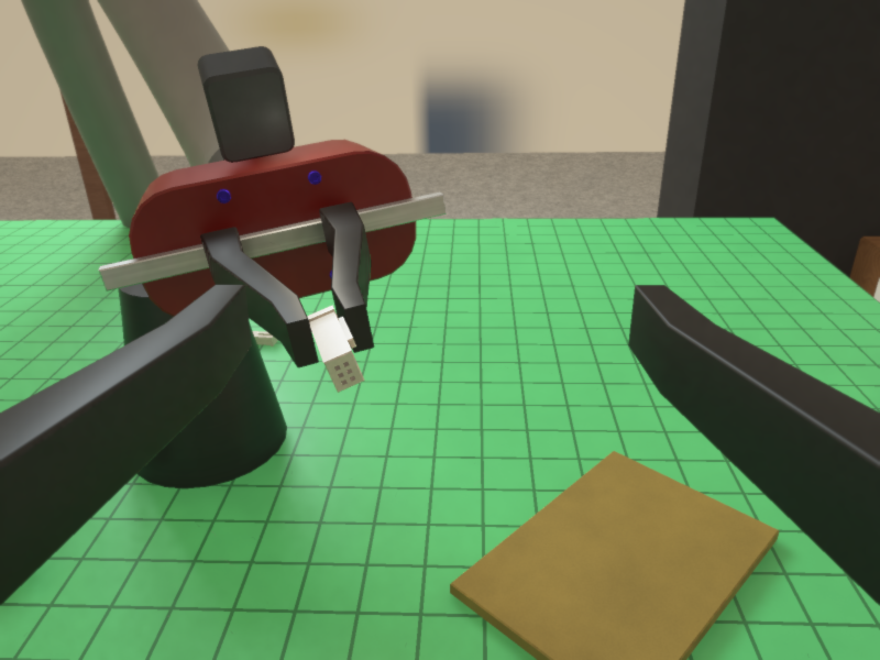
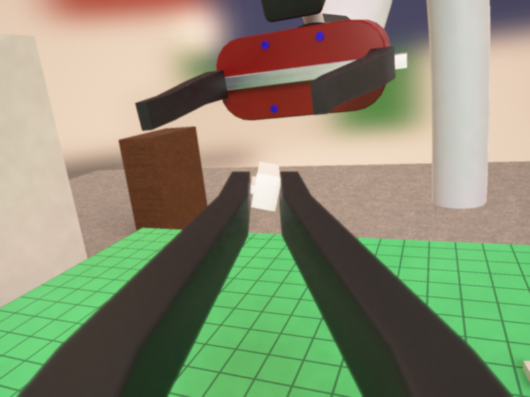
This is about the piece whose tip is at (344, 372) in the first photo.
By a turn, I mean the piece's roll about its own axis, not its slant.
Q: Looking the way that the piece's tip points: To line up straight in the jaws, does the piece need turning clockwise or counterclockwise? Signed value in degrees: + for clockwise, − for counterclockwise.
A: -10
